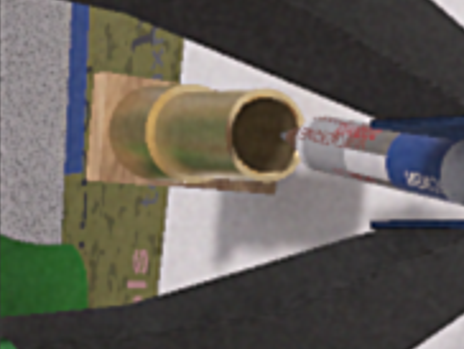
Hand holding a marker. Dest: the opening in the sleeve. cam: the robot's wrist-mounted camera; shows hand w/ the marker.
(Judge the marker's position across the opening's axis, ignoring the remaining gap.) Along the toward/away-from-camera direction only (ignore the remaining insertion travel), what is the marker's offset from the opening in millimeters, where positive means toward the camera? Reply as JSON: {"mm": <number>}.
{"mm": -1.4}

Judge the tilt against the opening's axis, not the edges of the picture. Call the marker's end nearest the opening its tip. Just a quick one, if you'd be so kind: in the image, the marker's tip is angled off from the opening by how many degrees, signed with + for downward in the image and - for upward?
-5°

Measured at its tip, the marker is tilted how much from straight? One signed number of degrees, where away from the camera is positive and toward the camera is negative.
+3°
